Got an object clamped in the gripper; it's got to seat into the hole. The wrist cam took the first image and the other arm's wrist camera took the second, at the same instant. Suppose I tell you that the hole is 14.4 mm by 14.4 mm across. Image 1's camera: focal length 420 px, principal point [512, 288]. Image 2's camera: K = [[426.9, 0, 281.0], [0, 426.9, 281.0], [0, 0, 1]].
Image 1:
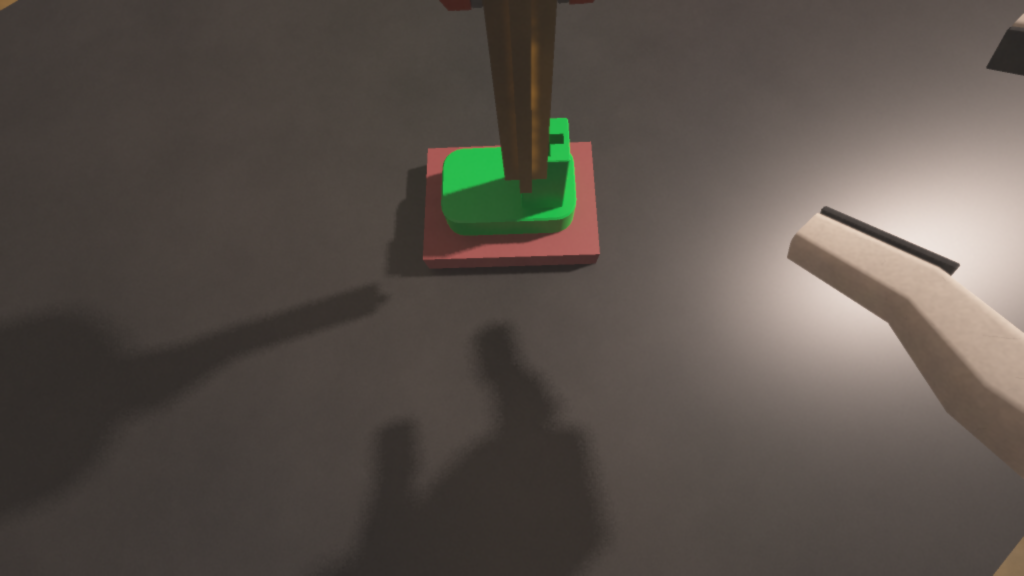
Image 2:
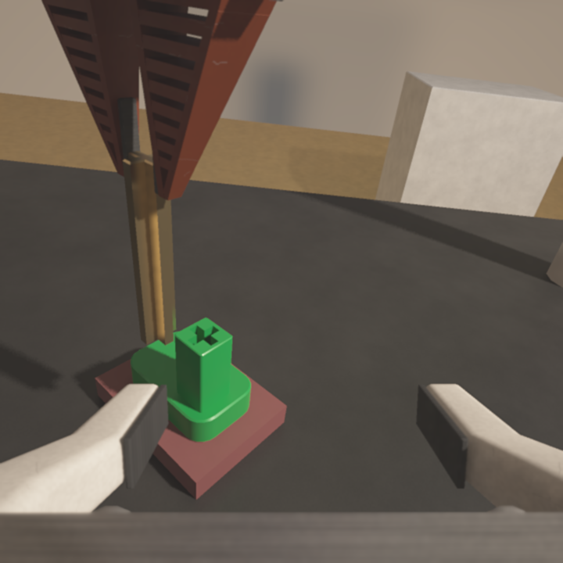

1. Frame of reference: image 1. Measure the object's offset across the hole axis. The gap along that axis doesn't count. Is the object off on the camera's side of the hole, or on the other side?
the camera's side
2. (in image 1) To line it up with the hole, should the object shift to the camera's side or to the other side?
the other side
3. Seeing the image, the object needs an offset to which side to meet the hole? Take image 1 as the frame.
The right
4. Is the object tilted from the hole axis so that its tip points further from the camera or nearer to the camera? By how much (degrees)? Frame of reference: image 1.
0 degrees
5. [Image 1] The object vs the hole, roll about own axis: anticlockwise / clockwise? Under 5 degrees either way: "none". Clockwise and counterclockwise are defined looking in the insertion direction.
none
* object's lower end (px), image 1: [525, 175]
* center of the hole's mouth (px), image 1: [544, 139]
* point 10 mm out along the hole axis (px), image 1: [544, 121]
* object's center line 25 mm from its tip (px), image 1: [524, 128]
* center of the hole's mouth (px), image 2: [203, 335]
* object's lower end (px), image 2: [158, 335]
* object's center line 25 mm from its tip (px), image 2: [155, 285]
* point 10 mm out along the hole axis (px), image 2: [203, 317]
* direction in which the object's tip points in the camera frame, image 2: [-0.10, 0.83, 0.55]
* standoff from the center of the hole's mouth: 5.5 mm
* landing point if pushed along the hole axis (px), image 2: [159, 345]
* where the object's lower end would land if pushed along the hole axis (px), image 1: [525, 183]
